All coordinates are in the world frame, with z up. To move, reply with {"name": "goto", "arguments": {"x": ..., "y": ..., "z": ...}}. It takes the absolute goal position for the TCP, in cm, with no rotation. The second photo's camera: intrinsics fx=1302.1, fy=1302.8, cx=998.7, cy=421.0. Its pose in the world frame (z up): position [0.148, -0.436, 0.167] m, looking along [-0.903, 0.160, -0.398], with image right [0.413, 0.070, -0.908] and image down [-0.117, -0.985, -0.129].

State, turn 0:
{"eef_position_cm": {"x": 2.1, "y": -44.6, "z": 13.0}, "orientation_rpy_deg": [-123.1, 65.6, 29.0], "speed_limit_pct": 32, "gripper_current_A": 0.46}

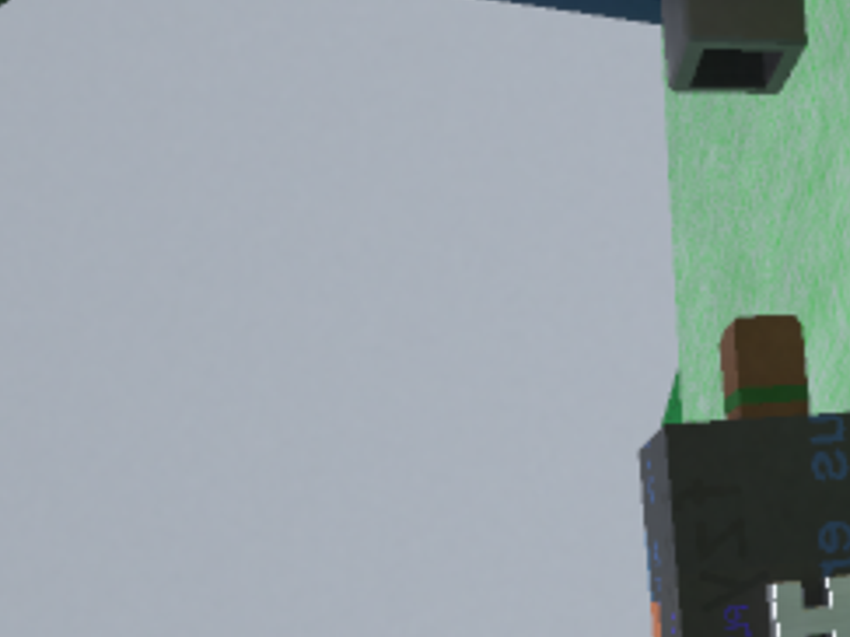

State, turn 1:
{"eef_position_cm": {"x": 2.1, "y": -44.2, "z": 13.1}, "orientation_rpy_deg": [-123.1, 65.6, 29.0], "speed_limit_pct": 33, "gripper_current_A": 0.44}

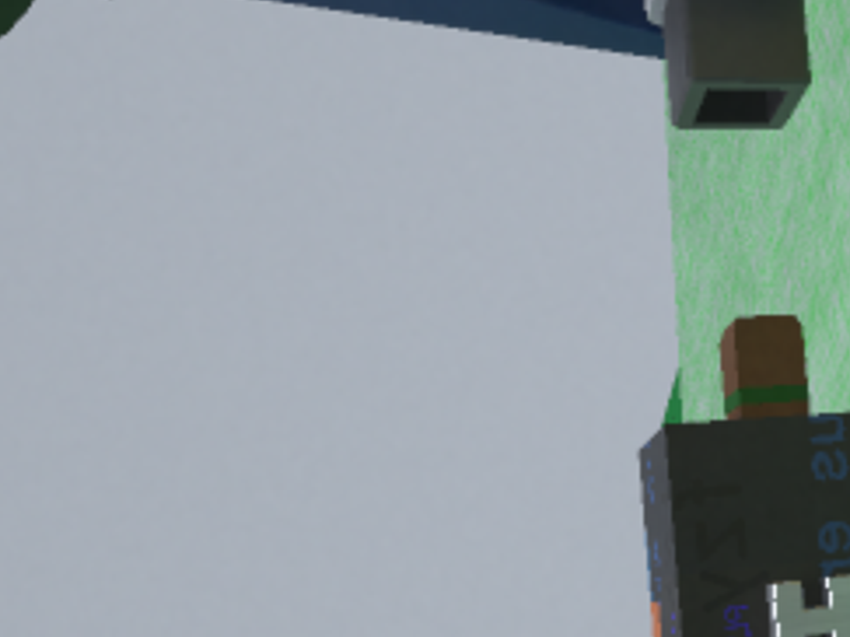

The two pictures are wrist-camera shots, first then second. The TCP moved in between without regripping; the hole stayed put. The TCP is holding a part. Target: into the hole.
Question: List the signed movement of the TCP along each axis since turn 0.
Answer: {"x": 0.0, "y": 0.4, "z": 0.1}

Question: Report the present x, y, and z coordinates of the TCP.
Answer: {"x": 2.1, "y": -44.2, "z": 13.1}

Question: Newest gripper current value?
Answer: 0.44 A
